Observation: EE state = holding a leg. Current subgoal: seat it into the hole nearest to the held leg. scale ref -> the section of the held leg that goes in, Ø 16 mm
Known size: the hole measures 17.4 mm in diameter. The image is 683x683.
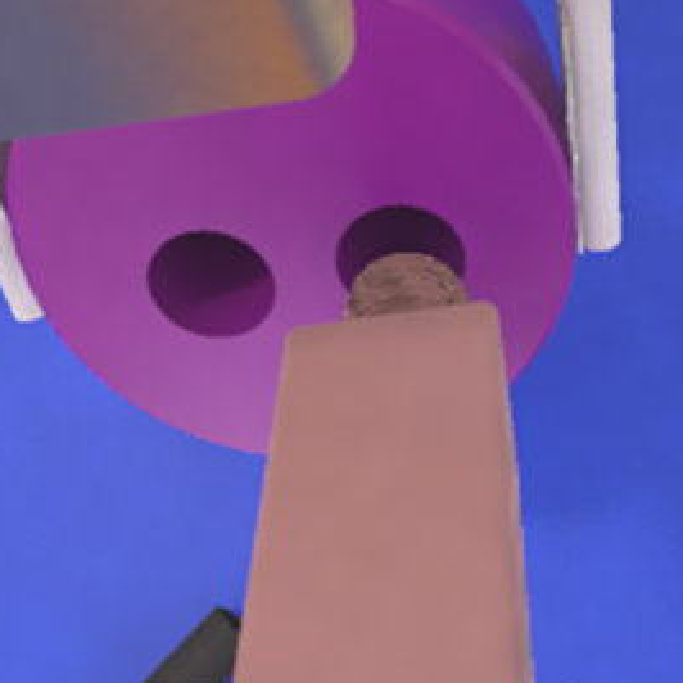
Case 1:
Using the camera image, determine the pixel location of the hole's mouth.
(400,262)

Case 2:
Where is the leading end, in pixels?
(408,310)

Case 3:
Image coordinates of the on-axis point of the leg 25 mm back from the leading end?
(405,413)

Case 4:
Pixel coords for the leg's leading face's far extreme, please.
(406,362)

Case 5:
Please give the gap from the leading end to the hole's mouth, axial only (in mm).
13.0

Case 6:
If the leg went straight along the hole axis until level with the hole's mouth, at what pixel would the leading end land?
(410,250)

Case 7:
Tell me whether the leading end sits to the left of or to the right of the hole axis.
right

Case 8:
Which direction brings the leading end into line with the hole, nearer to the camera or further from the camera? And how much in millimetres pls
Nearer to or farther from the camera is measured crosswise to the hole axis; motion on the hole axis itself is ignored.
1.9 mm further

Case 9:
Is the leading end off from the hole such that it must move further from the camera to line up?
yes

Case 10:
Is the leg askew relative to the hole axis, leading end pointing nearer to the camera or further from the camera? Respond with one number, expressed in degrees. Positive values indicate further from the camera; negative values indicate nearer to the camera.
10

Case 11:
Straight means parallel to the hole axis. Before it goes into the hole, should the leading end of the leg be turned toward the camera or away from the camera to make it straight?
toward

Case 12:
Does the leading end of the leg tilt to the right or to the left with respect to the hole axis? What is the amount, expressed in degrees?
0°
